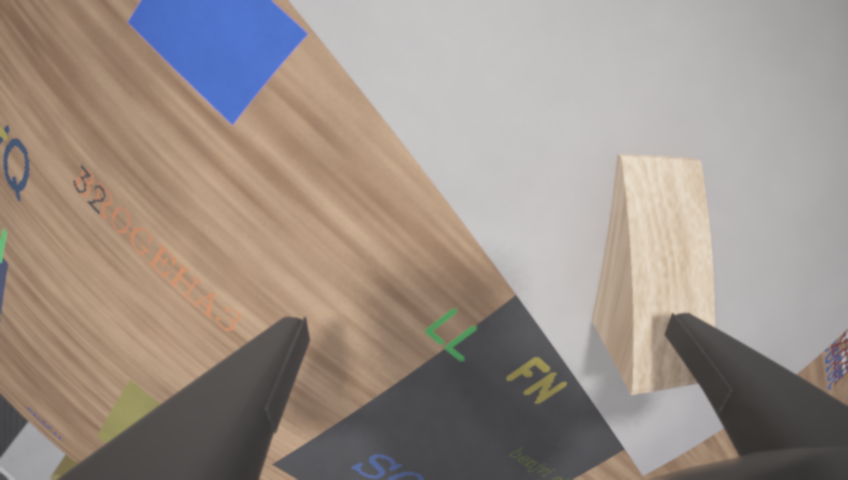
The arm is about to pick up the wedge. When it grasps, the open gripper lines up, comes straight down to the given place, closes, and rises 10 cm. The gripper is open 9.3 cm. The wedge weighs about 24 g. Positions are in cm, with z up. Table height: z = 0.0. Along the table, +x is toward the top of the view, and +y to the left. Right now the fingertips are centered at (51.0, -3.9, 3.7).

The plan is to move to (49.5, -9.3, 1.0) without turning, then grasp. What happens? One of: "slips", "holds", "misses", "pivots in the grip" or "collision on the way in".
holds
